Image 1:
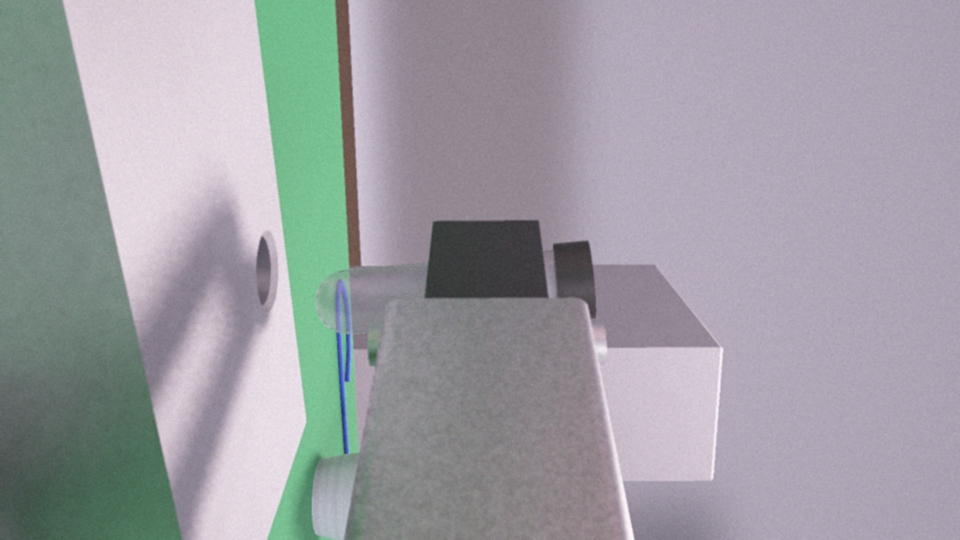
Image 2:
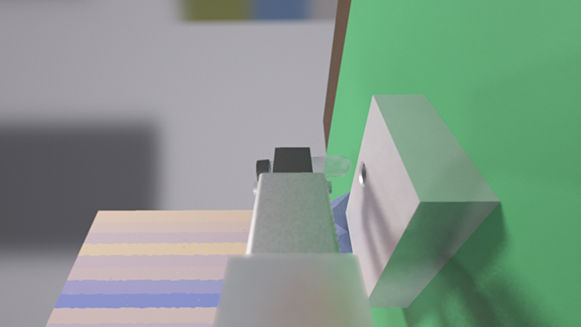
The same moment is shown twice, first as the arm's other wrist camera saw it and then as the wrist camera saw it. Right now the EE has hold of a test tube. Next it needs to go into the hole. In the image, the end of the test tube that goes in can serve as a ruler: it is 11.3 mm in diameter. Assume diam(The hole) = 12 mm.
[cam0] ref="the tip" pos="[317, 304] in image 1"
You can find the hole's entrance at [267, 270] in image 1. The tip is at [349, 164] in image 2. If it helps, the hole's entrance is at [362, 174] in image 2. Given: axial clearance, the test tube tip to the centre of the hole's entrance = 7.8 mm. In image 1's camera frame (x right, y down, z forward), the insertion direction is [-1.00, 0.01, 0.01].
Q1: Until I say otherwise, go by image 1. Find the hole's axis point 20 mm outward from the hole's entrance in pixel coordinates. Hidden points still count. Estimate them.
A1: [384, 270]

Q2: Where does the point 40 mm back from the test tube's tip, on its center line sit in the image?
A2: [544, 283]

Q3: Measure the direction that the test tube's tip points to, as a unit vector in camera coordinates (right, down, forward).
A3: [-0.99, 0.09, 0.07]

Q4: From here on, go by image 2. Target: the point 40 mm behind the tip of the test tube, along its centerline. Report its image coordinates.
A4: [273, 171]

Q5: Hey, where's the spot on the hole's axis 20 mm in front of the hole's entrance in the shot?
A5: [325, 174]

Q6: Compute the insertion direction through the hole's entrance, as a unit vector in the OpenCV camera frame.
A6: [1.00, -0.01, -0.01]

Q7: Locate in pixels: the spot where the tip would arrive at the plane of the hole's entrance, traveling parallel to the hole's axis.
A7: [364, 164]

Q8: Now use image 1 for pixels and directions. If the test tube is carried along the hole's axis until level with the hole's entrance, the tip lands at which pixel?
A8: [273, 304]

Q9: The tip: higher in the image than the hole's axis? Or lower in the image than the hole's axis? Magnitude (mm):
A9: Lower, 5.9 mm

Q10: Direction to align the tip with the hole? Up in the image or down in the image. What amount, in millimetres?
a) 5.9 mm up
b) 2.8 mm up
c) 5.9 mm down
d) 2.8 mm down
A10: a

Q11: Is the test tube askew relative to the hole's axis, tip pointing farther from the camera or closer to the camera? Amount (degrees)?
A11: Farther, 3.5°

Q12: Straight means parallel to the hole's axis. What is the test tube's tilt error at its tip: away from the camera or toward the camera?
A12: The tip is off by 3.5° away from the camera.

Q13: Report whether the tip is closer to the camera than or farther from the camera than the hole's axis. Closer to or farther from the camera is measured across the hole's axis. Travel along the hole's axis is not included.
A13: Farther

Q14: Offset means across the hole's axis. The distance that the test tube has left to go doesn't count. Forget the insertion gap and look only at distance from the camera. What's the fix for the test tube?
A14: Move it toward the camera.

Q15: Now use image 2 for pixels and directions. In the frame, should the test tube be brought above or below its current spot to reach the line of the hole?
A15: Below
